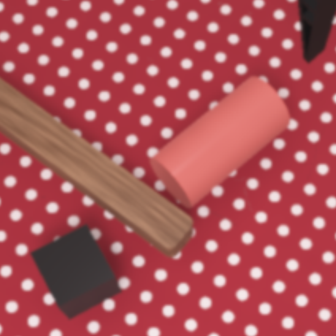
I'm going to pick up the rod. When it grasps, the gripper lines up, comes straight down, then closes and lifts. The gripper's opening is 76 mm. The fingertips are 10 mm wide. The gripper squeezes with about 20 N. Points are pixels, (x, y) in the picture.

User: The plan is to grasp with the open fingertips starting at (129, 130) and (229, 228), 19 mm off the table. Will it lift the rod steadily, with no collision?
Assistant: Yes
